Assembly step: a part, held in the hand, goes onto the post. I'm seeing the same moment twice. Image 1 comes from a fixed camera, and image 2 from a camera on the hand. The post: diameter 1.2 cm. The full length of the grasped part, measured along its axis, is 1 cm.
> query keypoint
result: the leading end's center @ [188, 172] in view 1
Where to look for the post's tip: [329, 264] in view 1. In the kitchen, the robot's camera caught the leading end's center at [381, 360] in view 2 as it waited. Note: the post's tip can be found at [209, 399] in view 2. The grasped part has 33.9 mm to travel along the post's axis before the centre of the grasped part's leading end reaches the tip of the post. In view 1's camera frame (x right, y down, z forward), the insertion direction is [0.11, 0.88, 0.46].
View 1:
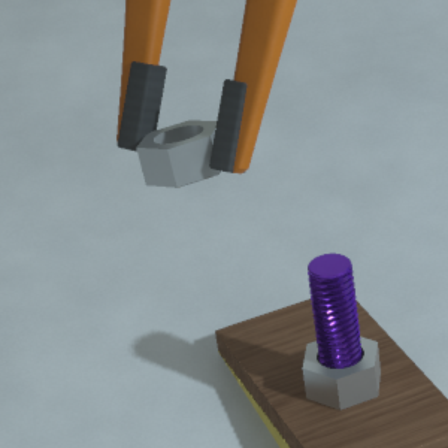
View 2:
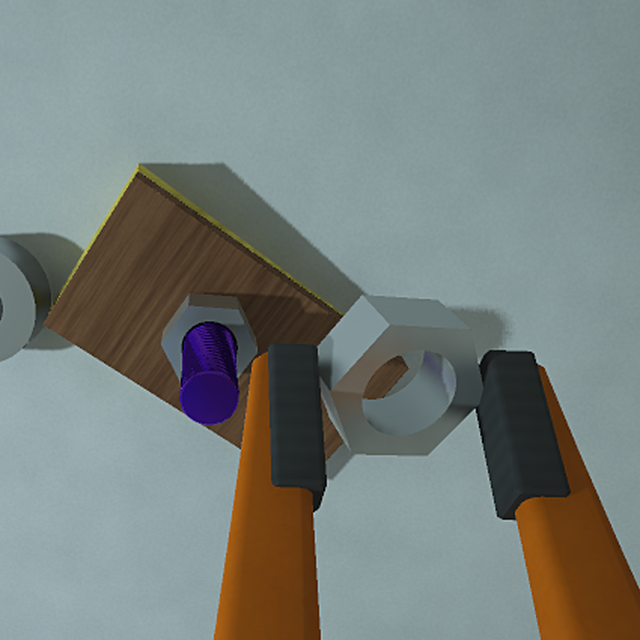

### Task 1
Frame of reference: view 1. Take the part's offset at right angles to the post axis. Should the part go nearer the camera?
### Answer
No

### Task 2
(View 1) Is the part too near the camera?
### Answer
Yes
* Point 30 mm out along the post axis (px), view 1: [317, 163]

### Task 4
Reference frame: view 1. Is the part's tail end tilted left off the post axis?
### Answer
Yes

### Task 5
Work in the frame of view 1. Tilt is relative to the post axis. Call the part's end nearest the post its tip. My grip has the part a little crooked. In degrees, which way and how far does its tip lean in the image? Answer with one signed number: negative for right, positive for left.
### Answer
-5°
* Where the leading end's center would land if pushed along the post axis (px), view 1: [206, 287]
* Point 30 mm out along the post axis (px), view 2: [208, 474]
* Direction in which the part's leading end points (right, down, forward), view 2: [-0.15, -0.54, 0.83]
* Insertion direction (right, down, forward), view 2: [0.04, -0.47, 0.88]
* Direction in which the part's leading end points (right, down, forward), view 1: [0.22, 0.93, 0.29]

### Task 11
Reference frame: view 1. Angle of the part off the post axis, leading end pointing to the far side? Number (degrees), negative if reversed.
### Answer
-11

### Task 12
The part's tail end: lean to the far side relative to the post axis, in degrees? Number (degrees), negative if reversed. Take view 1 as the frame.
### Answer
11
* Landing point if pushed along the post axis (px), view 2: [344, 292]

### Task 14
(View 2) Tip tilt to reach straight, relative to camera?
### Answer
8° away from the camera.

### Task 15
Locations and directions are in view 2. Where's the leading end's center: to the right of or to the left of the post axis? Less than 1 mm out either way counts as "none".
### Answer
Right

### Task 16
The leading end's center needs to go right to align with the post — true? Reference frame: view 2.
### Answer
No
